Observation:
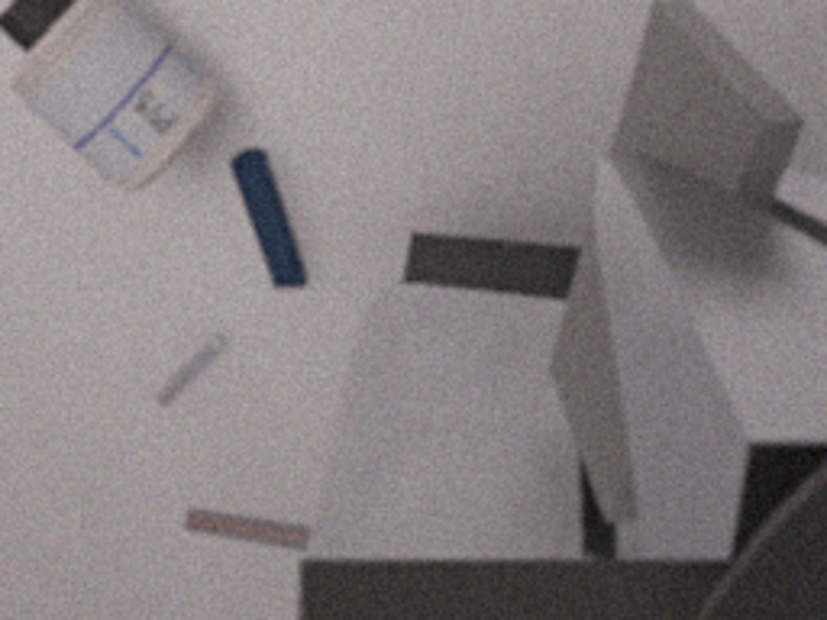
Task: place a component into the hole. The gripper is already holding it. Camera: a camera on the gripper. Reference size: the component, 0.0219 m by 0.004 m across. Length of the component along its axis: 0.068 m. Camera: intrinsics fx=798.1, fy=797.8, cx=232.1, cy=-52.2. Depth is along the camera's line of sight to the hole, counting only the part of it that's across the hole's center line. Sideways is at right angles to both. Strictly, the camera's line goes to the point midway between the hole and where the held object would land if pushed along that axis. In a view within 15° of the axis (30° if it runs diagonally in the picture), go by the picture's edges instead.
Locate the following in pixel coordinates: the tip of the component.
x=588, y=439

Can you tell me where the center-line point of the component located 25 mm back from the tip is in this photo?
x=628, y=323

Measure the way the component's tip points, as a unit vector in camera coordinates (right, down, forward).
[0.00, 0.89, 0.46]

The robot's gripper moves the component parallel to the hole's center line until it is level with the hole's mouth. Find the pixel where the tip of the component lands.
x=589, y=473

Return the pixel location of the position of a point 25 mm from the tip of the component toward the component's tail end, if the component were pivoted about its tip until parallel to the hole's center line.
x=584, y=313

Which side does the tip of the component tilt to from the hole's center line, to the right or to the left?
Left

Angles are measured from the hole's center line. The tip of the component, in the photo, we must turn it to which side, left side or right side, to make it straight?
right

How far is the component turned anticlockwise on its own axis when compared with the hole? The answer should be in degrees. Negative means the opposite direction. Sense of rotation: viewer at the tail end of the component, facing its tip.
19

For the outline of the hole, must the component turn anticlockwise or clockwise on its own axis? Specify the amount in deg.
19° clockwise

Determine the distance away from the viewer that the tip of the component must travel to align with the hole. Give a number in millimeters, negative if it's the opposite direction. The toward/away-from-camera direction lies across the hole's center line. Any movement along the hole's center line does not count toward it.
0
